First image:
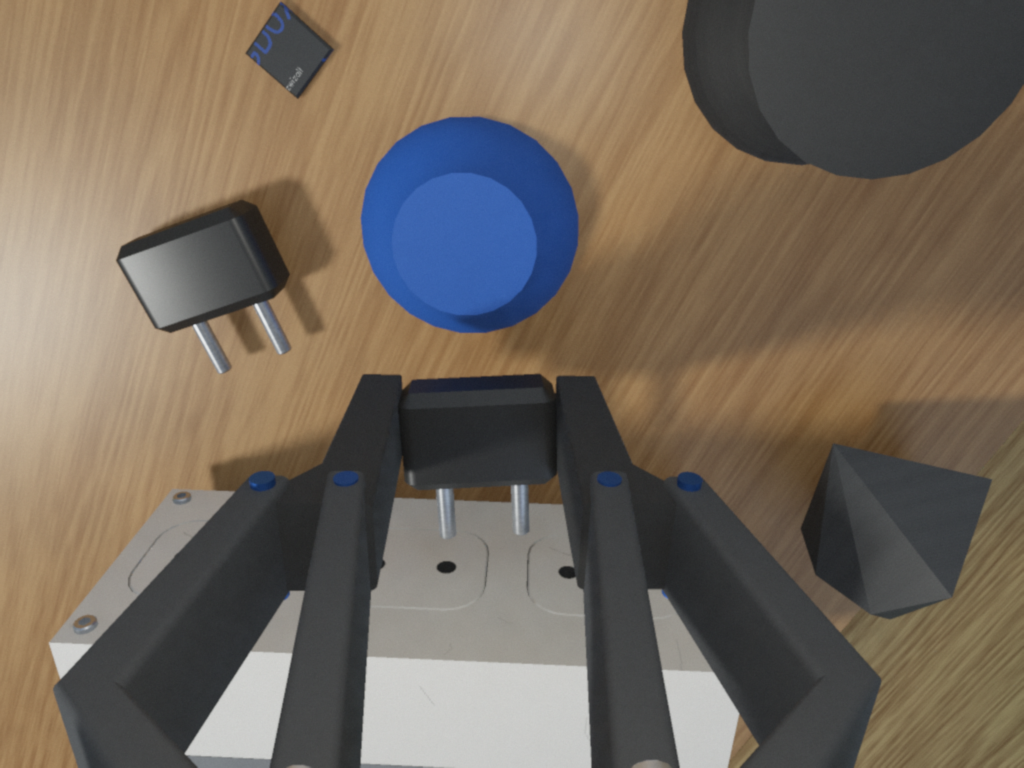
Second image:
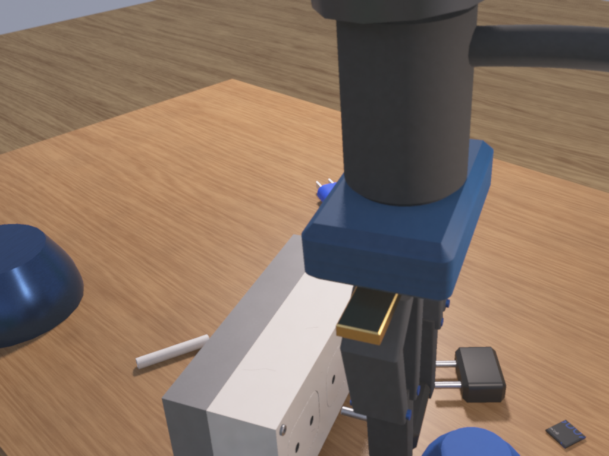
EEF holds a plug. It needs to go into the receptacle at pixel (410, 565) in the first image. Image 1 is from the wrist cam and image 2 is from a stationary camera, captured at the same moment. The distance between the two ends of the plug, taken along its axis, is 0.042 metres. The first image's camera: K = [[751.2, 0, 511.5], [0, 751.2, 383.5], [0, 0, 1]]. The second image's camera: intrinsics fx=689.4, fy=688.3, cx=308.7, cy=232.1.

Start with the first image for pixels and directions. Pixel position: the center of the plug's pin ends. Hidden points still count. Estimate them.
(484, 534)

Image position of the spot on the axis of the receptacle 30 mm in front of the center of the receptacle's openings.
(407, 469)

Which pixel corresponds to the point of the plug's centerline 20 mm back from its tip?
(480, 464)

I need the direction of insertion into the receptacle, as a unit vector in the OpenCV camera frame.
[-0.03, 0.90, 0.43]

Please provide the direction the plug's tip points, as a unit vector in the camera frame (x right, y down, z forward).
[0.04, 0.94, 0.34]

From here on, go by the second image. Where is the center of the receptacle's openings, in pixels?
(339, 368)

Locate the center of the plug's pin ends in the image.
(346, 396)

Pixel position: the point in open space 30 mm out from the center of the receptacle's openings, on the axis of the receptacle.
(390, 380)

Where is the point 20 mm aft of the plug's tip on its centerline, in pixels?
(382, 406)

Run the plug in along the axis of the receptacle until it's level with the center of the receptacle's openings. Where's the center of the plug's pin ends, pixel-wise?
(327, 391)

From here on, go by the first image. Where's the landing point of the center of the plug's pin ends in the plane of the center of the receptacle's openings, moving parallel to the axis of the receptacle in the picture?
(484, 568)

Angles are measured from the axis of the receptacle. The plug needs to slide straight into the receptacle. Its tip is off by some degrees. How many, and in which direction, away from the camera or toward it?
6 degrees, toward the camera.

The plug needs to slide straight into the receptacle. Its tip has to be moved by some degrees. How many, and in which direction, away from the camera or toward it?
6 degrees, away from the camera.

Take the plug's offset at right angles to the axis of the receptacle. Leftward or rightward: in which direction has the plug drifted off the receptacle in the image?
Rightward

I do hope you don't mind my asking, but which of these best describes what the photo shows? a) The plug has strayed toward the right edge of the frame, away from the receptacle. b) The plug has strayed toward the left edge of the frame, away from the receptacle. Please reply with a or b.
a

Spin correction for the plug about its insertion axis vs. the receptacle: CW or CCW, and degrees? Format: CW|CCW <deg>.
CW 4

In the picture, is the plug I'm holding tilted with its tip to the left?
No

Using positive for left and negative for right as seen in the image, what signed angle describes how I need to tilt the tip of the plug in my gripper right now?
3°

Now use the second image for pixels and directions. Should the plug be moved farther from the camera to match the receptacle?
Yes
